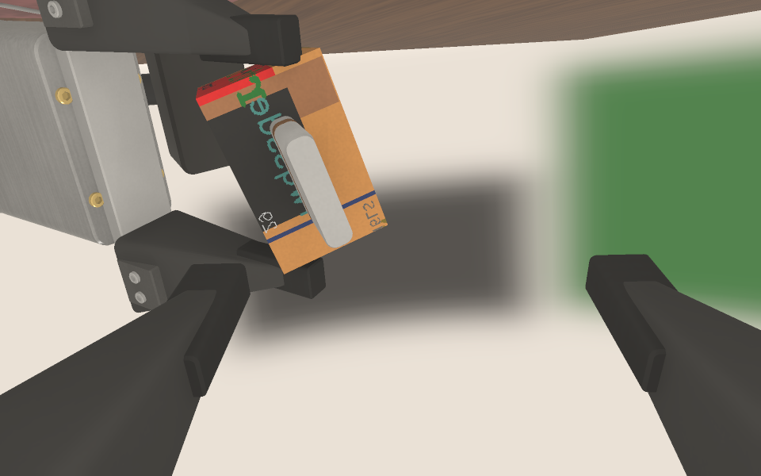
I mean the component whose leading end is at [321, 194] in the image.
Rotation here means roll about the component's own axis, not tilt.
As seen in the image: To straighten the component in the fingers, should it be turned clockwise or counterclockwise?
clockwise

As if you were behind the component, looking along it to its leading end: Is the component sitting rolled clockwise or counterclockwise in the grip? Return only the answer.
clockwise

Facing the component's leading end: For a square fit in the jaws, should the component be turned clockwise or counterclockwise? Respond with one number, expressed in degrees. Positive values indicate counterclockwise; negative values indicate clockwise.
-16

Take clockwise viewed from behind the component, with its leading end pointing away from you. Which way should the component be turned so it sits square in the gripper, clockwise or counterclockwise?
counterclockwise
